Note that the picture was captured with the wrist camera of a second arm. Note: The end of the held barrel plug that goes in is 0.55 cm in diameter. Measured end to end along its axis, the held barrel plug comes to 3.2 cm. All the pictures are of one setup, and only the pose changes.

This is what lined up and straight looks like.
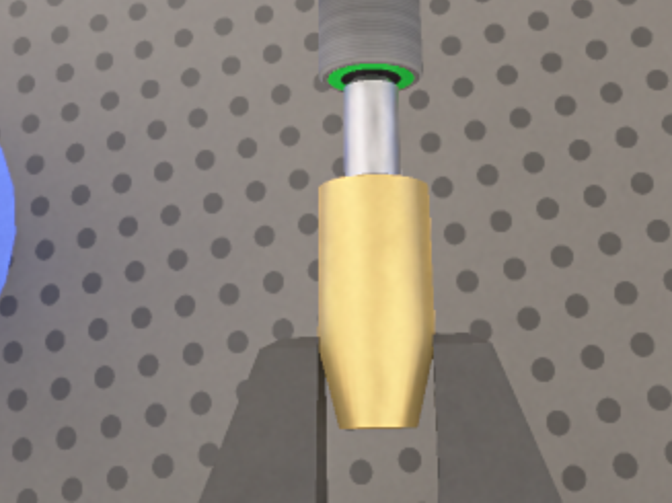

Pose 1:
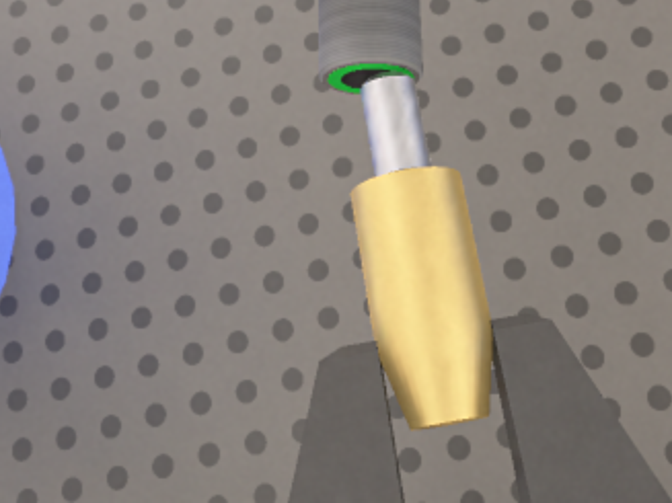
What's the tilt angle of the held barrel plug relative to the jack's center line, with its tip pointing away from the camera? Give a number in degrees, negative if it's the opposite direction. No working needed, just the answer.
1
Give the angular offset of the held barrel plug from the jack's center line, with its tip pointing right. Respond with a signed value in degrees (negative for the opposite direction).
-8

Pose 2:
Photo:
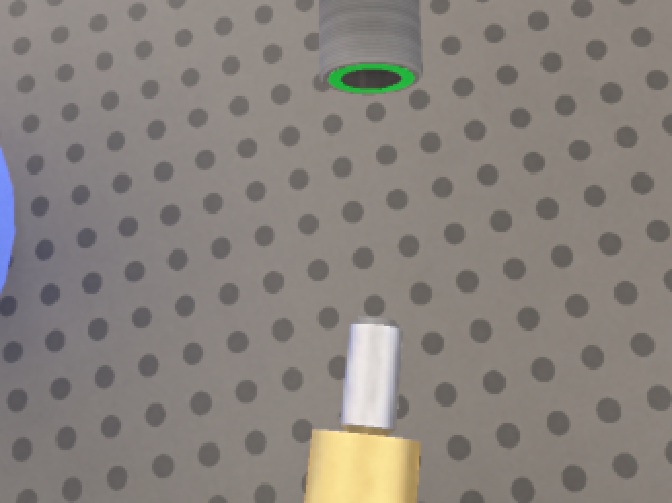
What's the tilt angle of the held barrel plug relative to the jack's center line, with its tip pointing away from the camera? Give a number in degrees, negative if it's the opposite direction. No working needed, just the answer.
0
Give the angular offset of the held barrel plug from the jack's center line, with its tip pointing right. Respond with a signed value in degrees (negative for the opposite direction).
7

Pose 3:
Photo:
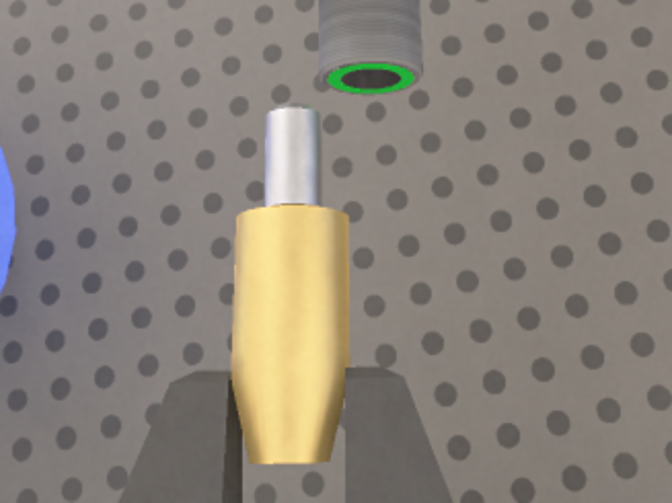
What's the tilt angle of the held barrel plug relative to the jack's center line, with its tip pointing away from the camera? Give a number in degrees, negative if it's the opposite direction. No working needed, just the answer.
0
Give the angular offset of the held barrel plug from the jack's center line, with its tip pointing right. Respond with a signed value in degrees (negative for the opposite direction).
0

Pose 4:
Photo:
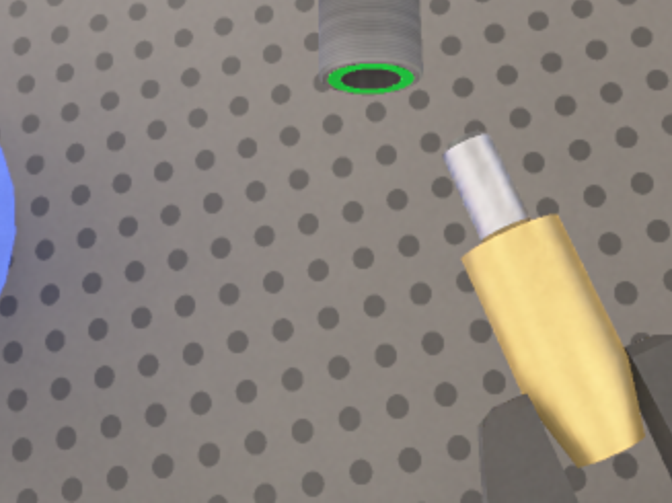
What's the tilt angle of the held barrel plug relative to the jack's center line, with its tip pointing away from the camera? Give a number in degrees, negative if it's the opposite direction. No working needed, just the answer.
-2
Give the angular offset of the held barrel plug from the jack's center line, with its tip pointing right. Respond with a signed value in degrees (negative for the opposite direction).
-22

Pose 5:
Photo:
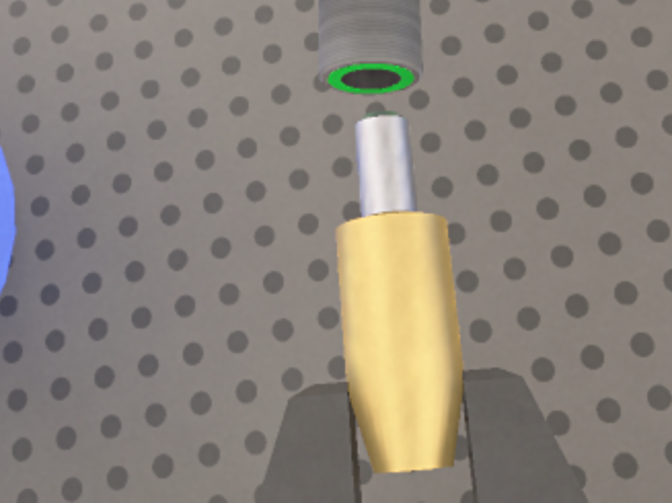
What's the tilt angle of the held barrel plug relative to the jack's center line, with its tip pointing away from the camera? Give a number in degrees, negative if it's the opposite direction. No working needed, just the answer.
0
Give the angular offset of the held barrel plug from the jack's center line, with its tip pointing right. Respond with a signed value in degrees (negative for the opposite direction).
-4

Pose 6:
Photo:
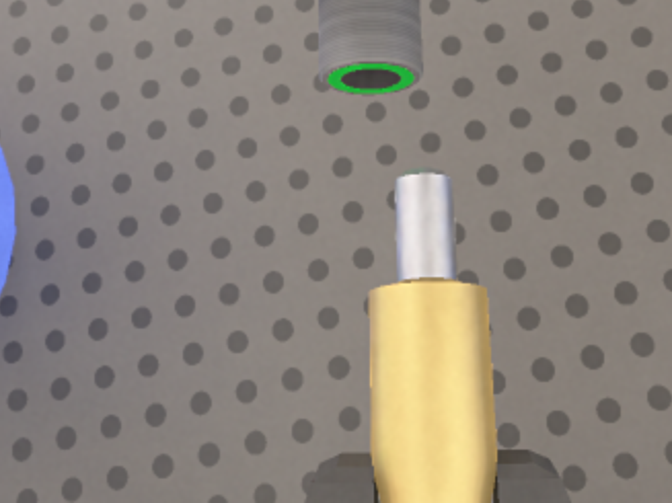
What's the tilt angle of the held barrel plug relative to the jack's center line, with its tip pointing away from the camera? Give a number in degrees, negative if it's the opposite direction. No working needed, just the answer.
0
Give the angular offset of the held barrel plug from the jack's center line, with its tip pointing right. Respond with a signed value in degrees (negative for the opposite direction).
0

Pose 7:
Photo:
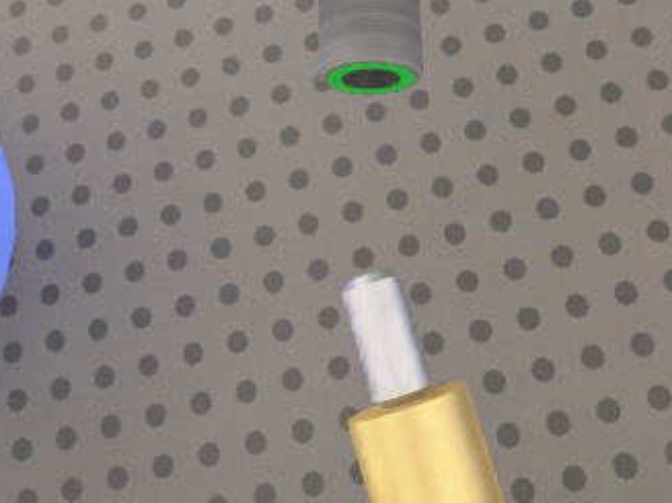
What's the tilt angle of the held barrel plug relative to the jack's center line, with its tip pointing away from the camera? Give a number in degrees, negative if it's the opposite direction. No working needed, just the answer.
-9
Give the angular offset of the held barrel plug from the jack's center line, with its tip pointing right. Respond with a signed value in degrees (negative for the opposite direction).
-16
